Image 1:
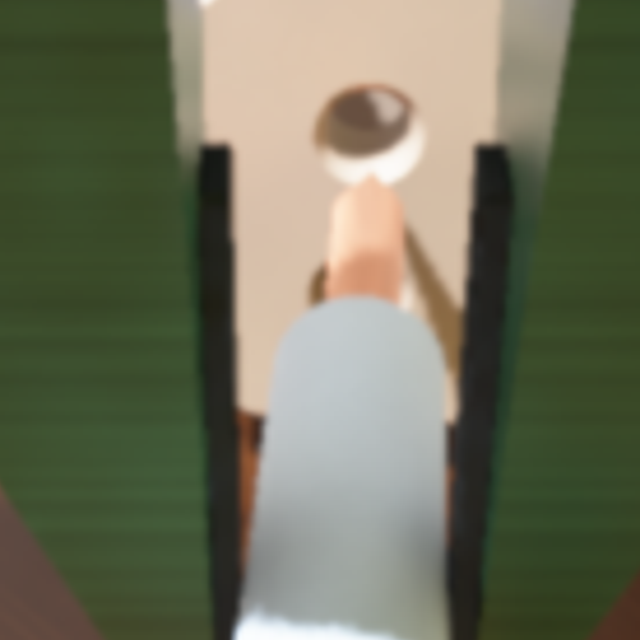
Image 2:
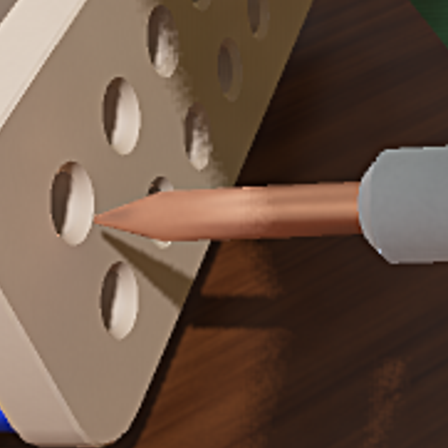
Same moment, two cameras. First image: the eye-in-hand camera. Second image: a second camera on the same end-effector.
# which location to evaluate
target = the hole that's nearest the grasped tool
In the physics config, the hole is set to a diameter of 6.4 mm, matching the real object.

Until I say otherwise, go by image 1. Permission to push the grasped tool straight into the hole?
No. Tilt the grasped tool's tail end 3° right and 7° away from the camera, pivoting on its tip. Shift the grasped tool 2.6 mm toward the camera. Then guide it straight in.
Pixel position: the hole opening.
(368, 135)
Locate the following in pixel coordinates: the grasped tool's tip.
(371, 174)
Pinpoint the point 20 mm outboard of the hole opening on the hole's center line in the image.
(376, 278)
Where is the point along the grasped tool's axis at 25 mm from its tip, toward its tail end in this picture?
(362, 325)
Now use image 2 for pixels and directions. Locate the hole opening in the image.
(72, 203)
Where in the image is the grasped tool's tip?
(95, 219)
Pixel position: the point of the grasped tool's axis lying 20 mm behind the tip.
(277, 211)
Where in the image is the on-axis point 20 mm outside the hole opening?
(267, 203)
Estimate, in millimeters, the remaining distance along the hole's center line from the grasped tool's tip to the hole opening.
1.3 mm
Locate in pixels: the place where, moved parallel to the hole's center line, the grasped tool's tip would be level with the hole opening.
(83, 219)
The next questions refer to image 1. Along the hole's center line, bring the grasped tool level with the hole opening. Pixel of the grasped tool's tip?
(371, 166)
